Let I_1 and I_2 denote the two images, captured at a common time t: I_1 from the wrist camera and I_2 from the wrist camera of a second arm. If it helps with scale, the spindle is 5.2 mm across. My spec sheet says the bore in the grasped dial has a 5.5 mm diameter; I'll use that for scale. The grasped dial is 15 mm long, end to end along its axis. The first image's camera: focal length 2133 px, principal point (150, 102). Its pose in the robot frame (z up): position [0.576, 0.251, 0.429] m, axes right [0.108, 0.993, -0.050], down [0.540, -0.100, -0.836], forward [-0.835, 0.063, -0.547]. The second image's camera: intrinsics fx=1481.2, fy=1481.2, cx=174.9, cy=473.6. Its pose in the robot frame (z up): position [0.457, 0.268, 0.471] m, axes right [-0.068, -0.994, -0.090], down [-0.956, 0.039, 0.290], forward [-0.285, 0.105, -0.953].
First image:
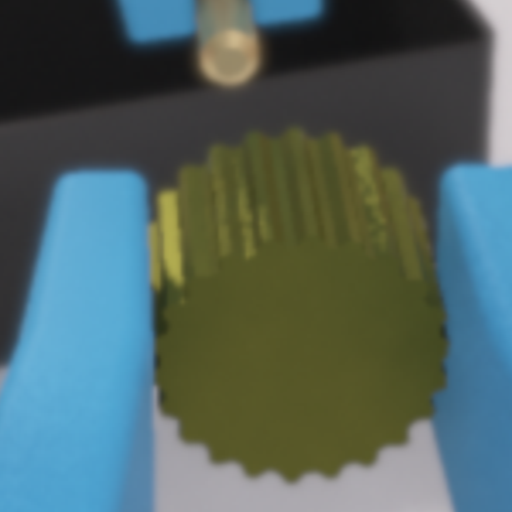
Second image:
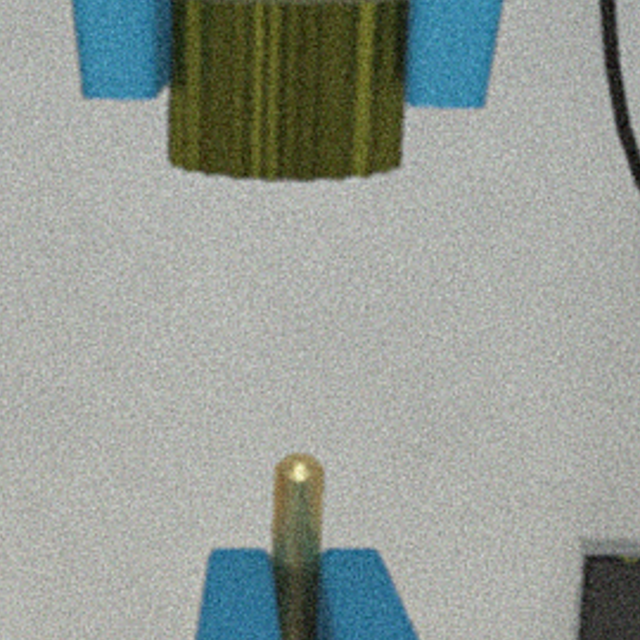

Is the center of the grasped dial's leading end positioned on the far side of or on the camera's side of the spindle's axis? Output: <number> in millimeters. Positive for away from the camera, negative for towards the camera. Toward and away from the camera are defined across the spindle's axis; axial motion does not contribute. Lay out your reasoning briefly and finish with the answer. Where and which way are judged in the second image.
The second image: leading end at (284, 162), spindle at (299, 458)
The first image: leading end at (284, 249), spindle at (230, 62)
Let g be the gap along the axis, d the offset away from the second image's camera, and s the offset to the right in the second image
s ≈ -2.5 mm
In the second image it looks 27.9 mm out along the axis: 0.91 g + 0.41 d = 27.9
In the first image it looks 15.1 mm out along the axis: 0.41 g + 0.91 d - 0.07 s = 15.1
Solving: g = 29.2 mm, d = 3.2 mm
=> 3.2
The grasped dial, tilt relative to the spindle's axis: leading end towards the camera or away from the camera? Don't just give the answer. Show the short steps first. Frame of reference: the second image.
Leading end at (284, 162)
10 mm back along its center line: (287, 53)
If it were straight, that would be at (287, 54)
The difference has a component of 1.3 px away from the camera
At about 1.78 px/mm, that's 1.3 / 1.78 = 0.7 mm
Its tail end leans asin(0.7 / 10) = 4° that way, so its leading end points towards the camera
=> Towards
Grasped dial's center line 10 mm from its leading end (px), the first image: (295, 324)
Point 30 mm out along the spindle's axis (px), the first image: (251, 221)
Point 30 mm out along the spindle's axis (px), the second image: (311, 162)
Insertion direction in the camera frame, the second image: [0.00, 0.91, 0.42]
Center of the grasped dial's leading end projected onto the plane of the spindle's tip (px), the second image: (275, 445)
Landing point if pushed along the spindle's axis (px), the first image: (259, 92)
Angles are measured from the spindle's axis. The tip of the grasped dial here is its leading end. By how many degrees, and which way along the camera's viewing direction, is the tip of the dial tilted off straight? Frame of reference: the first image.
4° toward the camera
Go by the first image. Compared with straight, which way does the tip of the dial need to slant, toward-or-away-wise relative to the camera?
Away from the camera
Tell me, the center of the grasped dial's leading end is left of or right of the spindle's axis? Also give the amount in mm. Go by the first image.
2.2 mm right
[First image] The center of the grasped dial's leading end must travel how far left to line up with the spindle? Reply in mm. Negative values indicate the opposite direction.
2.2
